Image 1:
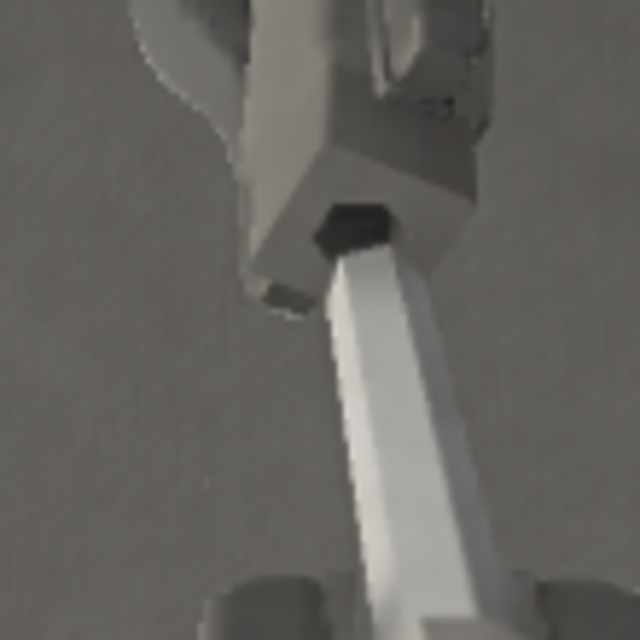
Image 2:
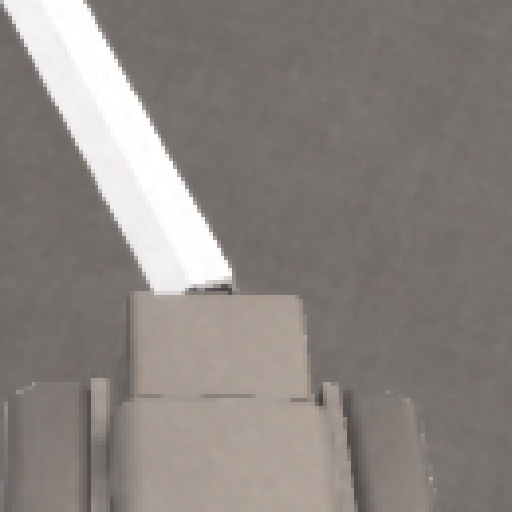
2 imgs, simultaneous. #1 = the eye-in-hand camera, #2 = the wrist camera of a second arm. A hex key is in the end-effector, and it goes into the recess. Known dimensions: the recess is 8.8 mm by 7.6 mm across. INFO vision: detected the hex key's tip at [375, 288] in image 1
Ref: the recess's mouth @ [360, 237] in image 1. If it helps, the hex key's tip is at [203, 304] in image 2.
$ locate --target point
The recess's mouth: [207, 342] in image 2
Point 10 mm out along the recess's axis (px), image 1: [358, 314]
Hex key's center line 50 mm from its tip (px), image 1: [418, 502]
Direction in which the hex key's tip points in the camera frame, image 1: [-0.01, -0.40, 0.92]
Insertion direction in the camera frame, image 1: [0.05, -0.74, 0.67]
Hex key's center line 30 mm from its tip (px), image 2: [79, 71]
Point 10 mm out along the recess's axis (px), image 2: [202, 259]
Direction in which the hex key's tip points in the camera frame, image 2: [0.41, 0.82, -0.40]
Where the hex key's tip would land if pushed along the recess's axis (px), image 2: [206, 352]
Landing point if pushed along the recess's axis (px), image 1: [376, 245]
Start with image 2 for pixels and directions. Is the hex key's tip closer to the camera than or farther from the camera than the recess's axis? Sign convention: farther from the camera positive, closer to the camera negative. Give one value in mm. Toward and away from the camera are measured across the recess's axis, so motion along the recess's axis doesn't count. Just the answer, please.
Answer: 1.6
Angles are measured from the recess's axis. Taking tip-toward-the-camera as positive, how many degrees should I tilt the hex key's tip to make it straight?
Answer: 11 degrees
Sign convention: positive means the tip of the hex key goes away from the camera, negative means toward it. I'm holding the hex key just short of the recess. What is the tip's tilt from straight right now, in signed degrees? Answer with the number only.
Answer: 11
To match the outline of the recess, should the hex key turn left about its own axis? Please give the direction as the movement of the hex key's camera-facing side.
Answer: Yes
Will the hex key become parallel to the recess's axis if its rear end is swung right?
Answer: Yes
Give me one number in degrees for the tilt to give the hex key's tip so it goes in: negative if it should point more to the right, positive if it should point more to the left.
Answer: +22°
